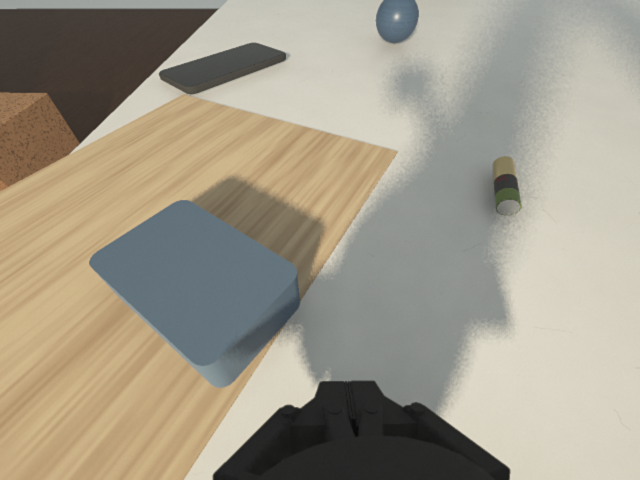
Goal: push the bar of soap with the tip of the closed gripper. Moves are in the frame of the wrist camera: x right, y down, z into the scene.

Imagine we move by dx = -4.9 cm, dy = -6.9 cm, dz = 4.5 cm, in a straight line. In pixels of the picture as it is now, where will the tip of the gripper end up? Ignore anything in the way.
(248, 227)

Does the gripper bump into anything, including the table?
Yes.

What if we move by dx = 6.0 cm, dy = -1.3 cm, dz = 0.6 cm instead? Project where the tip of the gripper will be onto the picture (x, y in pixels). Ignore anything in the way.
(492, 360)
